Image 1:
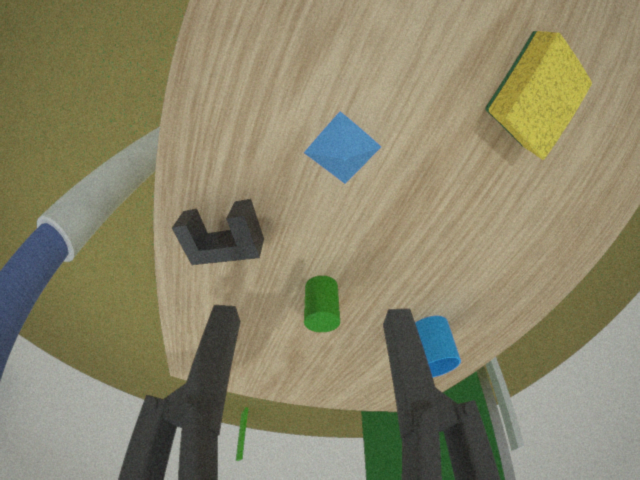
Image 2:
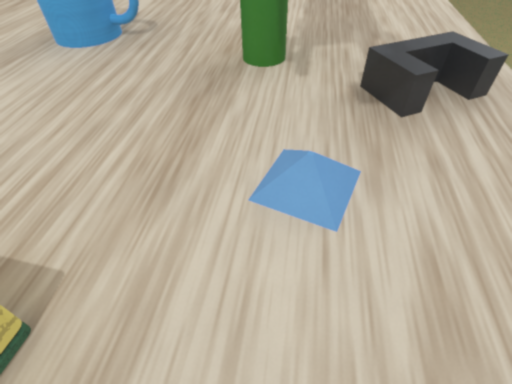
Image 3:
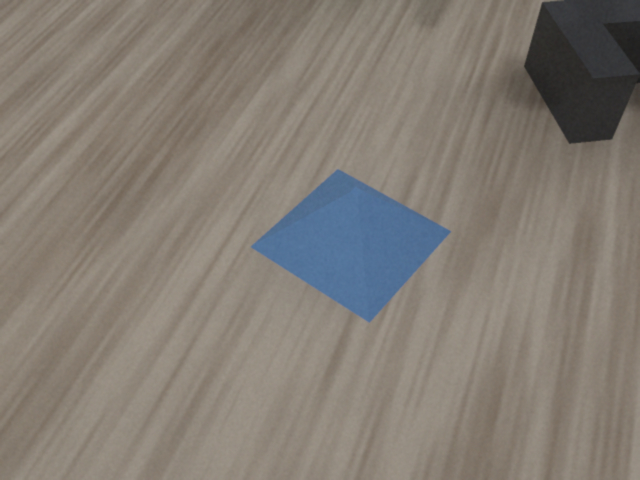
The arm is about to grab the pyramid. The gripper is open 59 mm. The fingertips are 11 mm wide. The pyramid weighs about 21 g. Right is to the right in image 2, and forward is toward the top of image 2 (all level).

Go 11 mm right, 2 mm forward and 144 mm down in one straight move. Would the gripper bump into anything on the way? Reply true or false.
false
